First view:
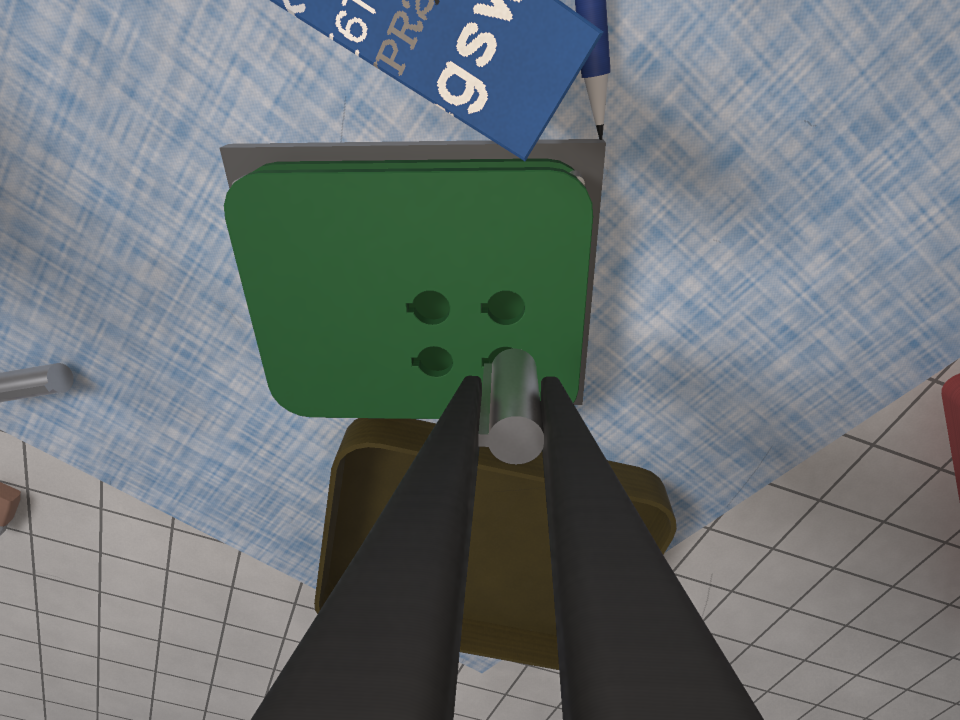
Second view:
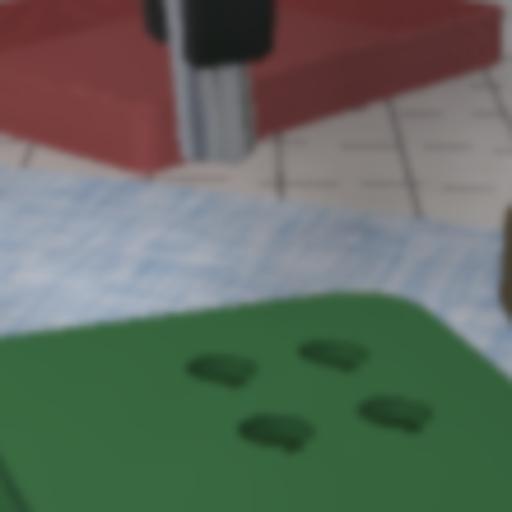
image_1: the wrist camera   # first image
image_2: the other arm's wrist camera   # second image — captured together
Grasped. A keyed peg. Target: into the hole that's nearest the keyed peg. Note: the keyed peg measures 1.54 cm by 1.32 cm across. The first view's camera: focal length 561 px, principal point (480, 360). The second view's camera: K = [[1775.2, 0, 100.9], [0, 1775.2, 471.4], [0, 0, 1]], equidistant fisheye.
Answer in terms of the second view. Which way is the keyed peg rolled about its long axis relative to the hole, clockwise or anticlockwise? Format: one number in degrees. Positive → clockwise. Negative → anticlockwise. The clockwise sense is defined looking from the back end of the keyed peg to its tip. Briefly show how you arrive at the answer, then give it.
Across its tip, its midline runs from (184, 157) to (253, 143)
Matched to the hole, that would run from (184, 157) to (253, 143)
So it's rolled about 0°
So: 0
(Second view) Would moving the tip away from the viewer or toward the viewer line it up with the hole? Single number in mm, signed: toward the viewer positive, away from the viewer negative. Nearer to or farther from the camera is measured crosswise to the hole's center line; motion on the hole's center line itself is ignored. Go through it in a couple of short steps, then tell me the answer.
The second view: tip at (219, 150), hole at (222, 367)
The first view: tip at (513, 369), hole at (505, 308)
Let g be the gap along the axis, d the offset away from the second view's camera, and s the offset to the right in the second view
s ≈ -1.1 mm
In the second view it looks 38.6 mm out along the axis: 0.91 g + 0.42 d = 38.6
In the first view it looks 2.6 mm across the axis (right is positive): 0.94 d - 0.35 s = 2.6
Solving: g = 41.3 mm, d = 2.4 mm
So: 2.4
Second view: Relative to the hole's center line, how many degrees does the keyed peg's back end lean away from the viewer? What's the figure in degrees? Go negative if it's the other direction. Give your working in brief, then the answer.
If it were straight, the keyed peg would be seen about 72° from end-on
It's seen about 71° from end-on
Its back end leans 72 - 71 = 1° toward the viewer, so its tip points away from the viewer
So: -1
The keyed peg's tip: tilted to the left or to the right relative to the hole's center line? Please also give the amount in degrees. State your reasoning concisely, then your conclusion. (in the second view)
Tip at (219, 150)
10 mm back along its center line: (213, 97)
If it were straight, that would be at (219, 96)
The difference has a component of 5.5 px to the left
At about 5.7 px/mm, that's 5.5 / 5.7 = 1.0 mm
Its back end leans asin(1.0 / 10) = 6° that way, so its tip points to the right
So: 6° right
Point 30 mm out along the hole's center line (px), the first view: (505, 350)
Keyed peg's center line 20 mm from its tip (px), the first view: (514, 402)
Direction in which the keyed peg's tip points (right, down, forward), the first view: [0.04, -0.42, 0.90]
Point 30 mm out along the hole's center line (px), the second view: (224, 214)
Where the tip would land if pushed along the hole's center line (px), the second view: (216, 362)
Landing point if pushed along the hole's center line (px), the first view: (513, 308)
